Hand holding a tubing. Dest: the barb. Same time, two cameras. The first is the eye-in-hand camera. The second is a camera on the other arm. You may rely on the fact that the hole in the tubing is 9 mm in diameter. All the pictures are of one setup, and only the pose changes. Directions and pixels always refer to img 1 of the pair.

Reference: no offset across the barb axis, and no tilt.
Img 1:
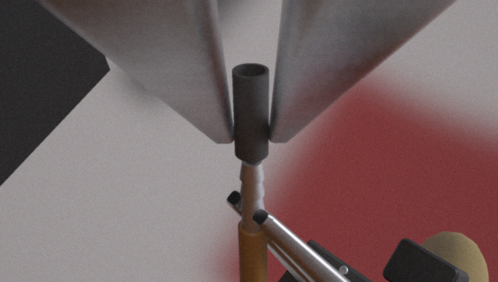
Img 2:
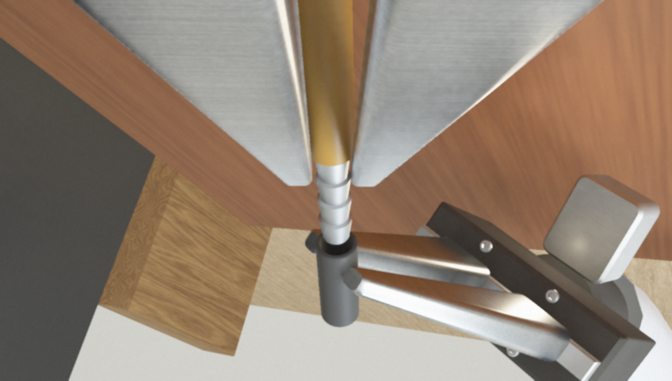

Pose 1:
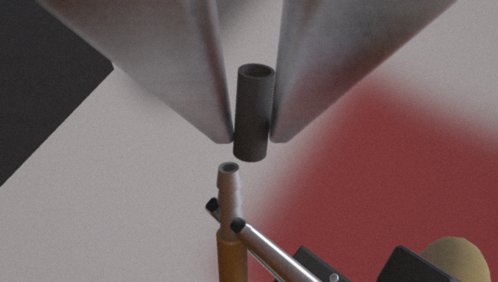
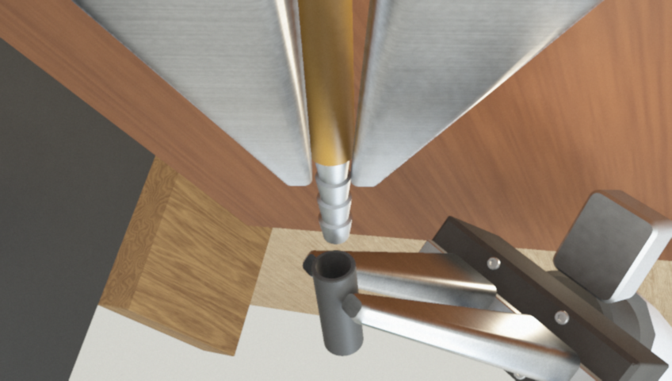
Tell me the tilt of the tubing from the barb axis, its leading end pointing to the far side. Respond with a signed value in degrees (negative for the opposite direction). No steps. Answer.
+1
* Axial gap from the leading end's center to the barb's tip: 1 mm

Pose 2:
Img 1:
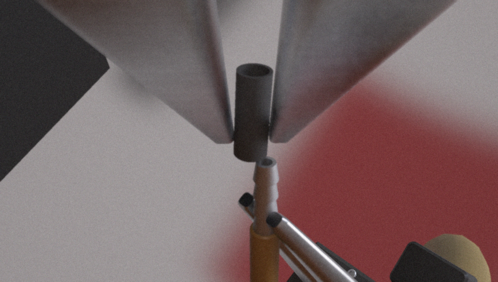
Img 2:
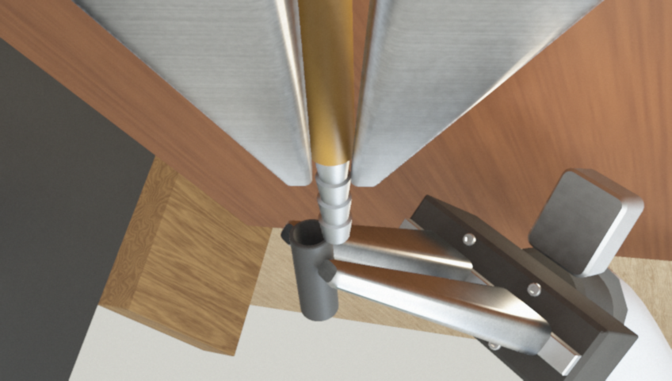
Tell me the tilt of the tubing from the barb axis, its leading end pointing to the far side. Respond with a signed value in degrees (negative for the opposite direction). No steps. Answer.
0
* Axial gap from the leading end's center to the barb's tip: 0 mm

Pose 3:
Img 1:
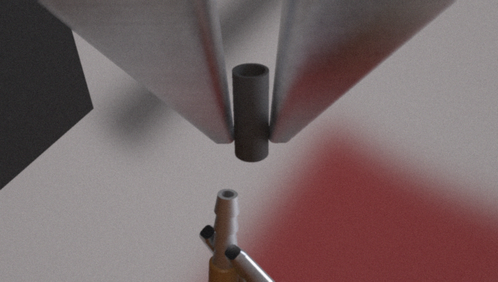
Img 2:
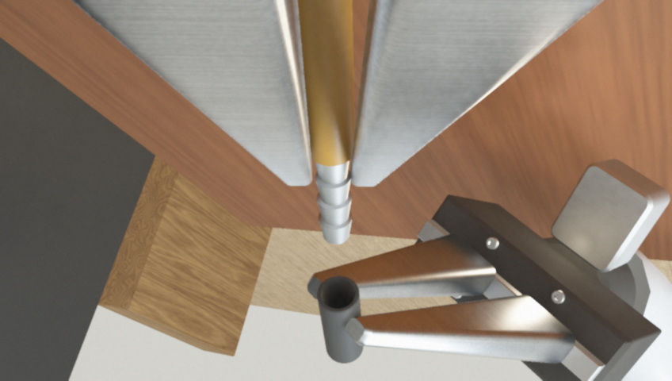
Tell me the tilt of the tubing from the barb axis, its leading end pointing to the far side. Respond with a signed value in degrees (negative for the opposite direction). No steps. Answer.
+6
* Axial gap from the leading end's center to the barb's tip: 13 mm
